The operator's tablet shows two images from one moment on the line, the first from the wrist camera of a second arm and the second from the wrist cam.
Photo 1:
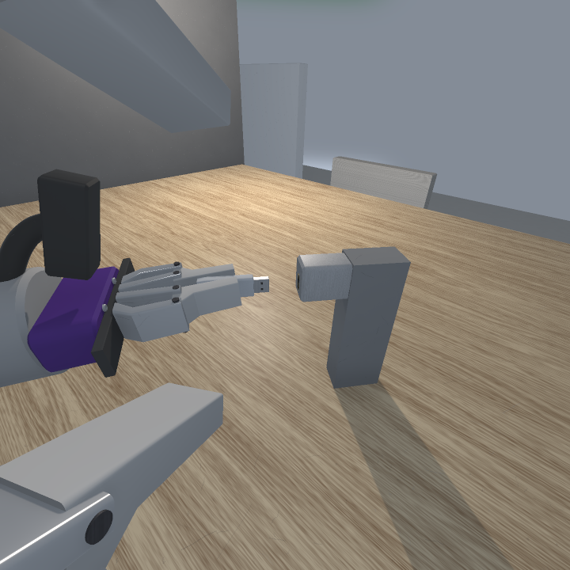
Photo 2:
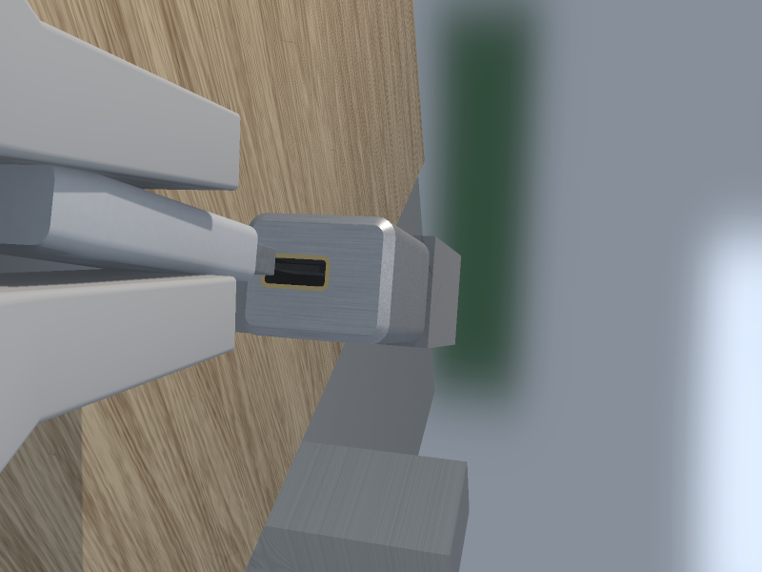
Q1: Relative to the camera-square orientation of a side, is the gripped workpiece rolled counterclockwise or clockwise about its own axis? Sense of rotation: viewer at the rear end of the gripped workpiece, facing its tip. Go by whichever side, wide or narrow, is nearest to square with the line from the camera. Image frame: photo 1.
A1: clockwise

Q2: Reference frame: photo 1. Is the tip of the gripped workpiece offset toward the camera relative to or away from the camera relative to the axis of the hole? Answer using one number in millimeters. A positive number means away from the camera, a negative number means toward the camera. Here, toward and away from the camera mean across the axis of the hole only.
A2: 0

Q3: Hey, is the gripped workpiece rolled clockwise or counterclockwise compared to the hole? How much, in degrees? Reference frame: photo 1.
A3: 0°

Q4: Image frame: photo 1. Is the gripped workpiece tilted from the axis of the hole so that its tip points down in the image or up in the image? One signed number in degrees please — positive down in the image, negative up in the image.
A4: 0
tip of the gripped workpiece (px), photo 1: (268, 284)
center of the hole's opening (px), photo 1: (298, 282)
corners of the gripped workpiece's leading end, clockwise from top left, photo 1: (268, 276), (269, 279), (269, 292), (268, 289)
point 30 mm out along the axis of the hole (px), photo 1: (260, 284)
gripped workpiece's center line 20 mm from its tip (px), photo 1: (243, 285)
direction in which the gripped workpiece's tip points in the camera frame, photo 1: [0.99, -0.07, 0.16]
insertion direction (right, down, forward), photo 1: [0.99, -0.07, 0.16]
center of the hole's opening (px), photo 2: (295, 271)
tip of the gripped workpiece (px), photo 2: (242, 260)
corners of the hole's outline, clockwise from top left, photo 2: (266, 257), (326, 260), (324, 286), (264, 283)
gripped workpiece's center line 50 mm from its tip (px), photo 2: (10, 207)
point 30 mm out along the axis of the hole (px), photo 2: (224, 256)
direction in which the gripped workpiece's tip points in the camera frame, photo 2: [0.25, 0.07, 0.97]
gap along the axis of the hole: 23 mm
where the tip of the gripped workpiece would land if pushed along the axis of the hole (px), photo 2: (294, 271)
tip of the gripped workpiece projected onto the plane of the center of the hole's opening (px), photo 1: (298, 282)

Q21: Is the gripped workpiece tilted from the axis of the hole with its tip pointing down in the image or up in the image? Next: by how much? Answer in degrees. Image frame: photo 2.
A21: 0°
